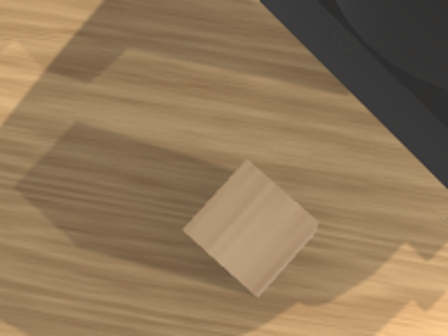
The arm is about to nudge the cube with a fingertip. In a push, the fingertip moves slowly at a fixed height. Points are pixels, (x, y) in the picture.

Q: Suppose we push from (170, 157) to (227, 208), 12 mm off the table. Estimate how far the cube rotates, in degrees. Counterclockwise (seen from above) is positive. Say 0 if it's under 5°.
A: 0
